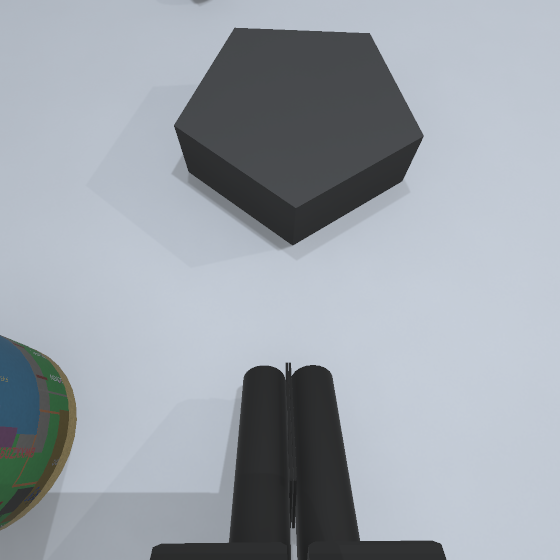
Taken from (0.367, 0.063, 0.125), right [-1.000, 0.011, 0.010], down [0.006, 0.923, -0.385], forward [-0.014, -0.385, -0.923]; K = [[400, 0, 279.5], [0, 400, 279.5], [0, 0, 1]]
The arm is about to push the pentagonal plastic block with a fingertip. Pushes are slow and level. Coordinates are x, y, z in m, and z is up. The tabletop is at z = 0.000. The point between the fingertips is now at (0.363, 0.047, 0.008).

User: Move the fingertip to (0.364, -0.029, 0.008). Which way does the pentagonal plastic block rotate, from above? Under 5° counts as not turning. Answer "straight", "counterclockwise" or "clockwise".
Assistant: straight
